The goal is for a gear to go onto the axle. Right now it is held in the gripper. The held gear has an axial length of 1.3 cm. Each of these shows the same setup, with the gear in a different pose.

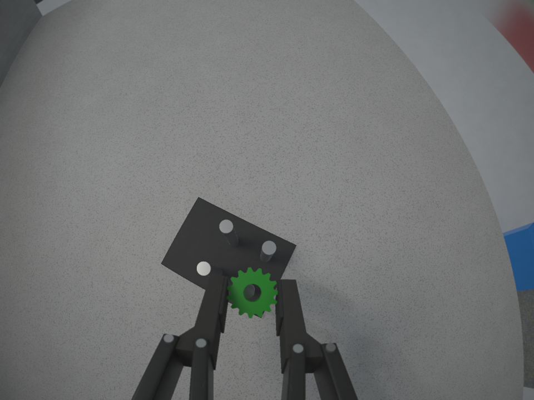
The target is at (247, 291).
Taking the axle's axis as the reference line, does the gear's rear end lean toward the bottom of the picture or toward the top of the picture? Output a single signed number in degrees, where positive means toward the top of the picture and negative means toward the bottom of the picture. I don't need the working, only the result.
0
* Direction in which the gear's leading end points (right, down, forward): [-0.06, 0.32, 0.94]

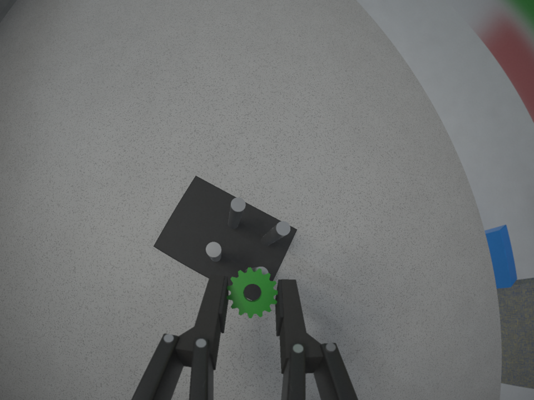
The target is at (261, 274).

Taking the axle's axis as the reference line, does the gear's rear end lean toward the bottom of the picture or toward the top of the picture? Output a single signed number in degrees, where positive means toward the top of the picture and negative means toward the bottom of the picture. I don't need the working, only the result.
2
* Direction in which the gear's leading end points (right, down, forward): [-0.06, 0.32, 0.94]

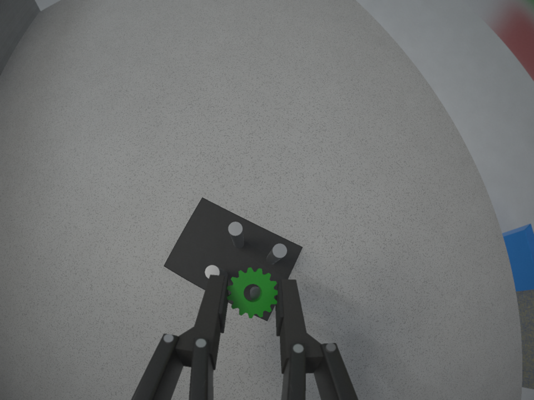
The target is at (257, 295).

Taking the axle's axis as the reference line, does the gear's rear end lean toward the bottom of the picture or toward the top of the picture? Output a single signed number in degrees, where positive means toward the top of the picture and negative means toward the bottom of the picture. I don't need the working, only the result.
0
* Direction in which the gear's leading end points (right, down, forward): [-0.11, 0.31, 0.94]

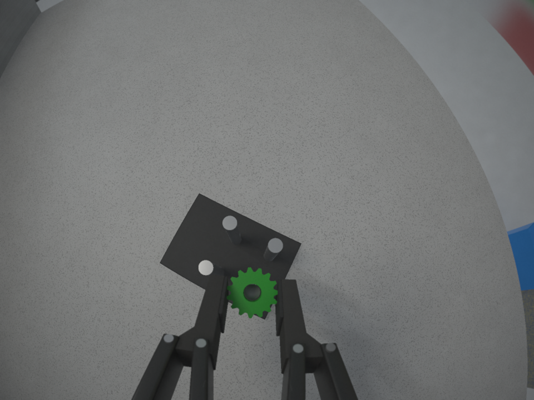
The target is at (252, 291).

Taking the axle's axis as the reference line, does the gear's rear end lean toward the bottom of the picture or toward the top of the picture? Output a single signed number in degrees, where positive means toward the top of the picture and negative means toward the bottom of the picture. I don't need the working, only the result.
0
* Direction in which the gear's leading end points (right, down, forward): [-0.06, 0.32, 0.94]

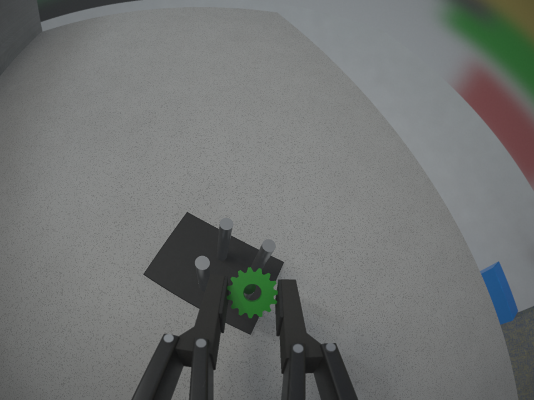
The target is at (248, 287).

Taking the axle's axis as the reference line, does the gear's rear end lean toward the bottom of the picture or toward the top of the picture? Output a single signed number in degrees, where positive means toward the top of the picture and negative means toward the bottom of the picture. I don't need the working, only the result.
-15
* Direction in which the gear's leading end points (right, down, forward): [-0.06, 0.32, 0.94]

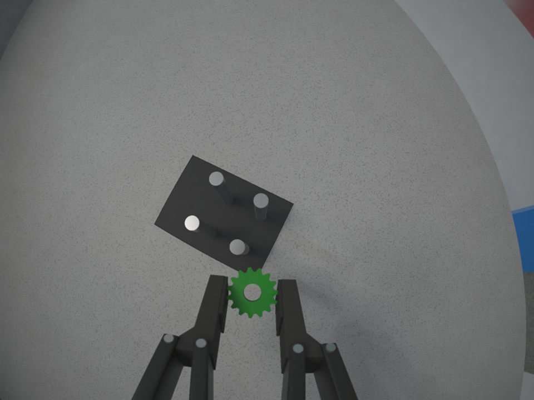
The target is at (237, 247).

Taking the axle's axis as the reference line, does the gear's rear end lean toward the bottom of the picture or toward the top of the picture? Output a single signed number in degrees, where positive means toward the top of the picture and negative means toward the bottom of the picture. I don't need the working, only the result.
7
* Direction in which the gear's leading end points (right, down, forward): [-0.06, 0.32, 0.94]

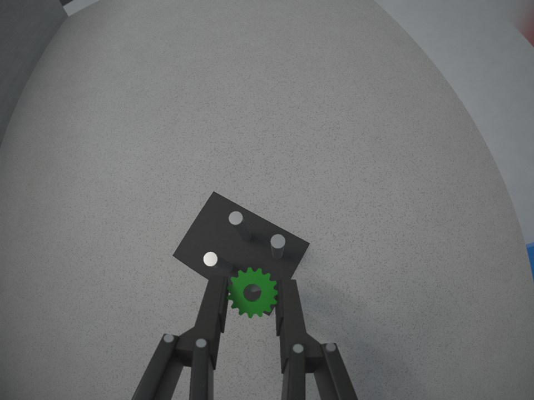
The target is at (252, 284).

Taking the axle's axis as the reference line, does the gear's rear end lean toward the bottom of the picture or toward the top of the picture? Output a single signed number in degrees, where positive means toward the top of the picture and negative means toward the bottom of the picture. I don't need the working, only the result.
-1
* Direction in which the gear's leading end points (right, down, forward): [-0.06, 0.32, 0.94]
